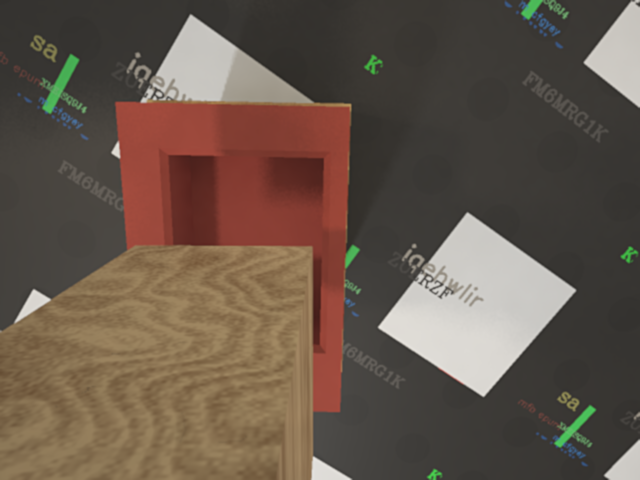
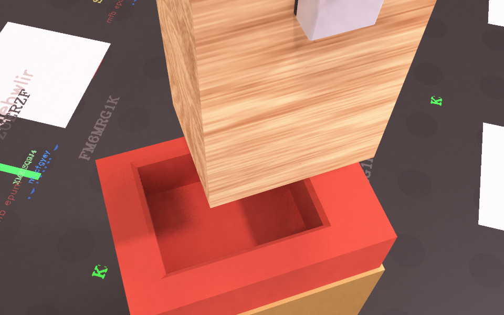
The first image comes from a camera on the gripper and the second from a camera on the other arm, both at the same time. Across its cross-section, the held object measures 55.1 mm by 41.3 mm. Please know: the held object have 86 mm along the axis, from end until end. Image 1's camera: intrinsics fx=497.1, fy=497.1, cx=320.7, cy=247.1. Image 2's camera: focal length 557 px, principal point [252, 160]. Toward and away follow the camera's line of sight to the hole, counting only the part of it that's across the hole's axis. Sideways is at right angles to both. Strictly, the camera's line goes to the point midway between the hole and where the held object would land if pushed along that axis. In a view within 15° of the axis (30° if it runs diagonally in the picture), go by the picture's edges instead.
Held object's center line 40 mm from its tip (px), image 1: [182, 460]
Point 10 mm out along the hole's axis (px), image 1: [241, 265]
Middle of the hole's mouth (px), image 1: [246, 256]
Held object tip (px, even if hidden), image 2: [270, 131]
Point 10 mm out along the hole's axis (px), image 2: [227, 179]
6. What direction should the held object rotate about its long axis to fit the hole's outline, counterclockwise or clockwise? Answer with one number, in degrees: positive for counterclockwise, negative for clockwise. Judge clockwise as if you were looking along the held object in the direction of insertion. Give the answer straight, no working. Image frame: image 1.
-1
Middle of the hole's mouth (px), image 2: [227, 193]
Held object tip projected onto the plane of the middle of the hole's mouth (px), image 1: [249, 305]
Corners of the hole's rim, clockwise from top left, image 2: [136, 164], [280, 126], [324, 223], [165, 272]
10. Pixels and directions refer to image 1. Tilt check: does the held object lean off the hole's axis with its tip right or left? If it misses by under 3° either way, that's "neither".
neither
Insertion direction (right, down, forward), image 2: [-0.02, 0.53, 0.85]
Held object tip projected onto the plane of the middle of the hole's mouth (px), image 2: [266, 180]
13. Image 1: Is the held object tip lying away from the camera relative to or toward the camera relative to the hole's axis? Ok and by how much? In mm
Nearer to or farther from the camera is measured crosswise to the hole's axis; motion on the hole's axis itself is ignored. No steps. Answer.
Away, 14.1 mm
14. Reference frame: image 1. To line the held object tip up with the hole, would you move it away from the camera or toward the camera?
Toward
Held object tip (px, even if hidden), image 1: [229, 352]
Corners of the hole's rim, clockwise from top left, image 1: [166, 155], [323, 158], [319, 347], [176, 344]
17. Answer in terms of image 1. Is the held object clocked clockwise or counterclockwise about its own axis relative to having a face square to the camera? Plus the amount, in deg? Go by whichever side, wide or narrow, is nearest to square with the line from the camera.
Counterclockwise, 24°
